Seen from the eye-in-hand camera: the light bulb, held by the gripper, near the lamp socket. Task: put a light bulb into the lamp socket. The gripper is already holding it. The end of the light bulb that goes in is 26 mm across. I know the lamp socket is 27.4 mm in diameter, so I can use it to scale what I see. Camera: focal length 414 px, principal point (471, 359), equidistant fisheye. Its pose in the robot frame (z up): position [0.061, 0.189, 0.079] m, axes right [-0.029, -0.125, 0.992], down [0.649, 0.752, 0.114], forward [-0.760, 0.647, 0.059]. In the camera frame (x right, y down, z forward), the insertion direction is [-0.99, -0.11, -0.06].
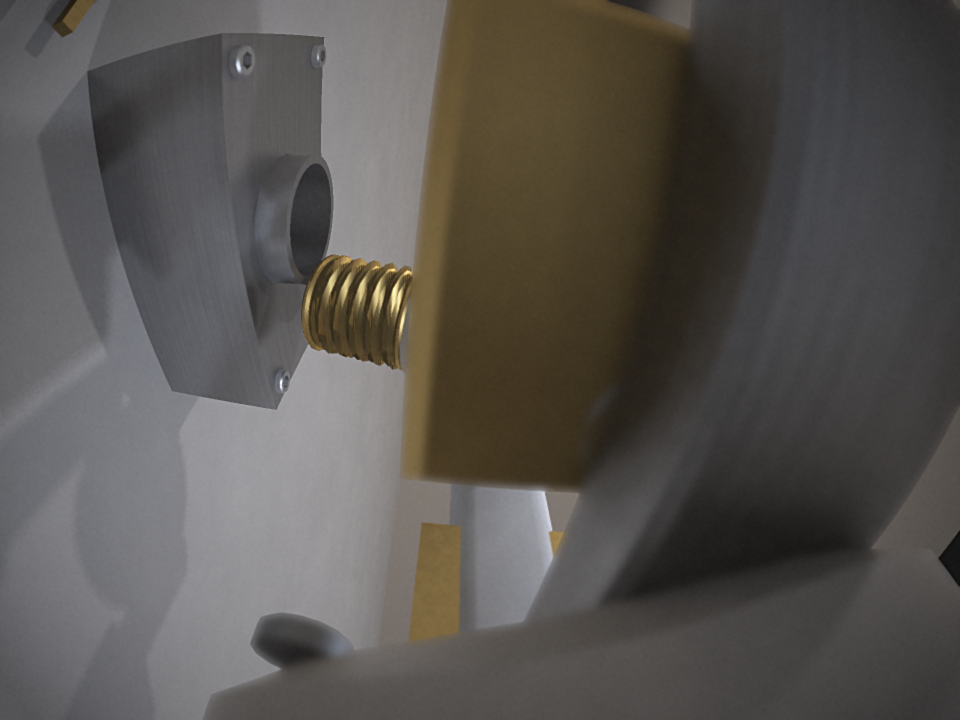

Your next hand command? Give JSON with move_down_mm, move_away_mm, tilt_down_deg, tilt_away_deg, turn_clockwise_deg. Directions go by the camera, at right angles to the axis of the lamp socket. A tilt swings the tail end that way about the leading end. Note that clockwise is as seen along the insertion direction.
{"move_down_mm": -20.2, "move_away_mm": -8.8, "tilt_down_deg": -5, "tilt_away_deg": 10, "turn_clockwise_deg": 0}
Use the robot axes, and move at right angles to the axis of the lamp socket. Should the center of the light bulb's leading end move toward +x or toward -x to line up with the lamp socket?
-x
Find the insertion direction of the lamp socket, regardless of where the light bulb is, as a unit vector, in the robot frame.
[0.00, 0.00, -1.00]
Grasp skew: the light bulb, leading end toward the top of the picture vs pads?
Yes
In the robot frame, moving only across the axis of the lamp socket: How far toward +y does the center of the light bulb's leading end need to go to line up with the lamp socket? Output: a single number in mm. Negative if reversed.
-21.9
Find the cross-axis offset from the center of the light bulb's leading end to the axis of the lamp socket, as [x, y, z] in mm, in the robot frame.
[-2.1, -21.9, 0.0]
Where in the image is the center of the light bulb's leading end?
(324, 301)
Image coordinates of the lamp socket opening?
(312, 219)
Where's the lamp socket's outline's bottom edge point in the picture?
(306, 276)
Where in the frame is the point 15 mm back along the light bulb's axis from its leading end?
(376, 312)
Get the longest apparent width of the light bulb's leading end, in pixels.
90
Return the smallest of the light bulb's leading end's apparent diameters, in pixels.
41
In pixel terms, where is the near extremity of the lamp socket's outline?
(291, 212)
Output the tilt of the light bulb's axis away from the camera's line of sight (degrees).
63
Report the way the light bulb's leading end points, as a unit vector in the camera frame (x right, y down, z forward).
[-0.97, -0.22, 0.10]
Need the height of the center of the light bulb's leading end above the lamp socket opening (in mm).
2.4
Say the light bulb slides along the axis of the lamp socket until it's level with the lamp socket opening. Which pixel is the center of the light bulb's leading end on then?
(316, 300)
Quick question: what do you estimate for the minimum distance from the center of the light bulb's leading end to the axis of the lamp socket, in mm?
22.0
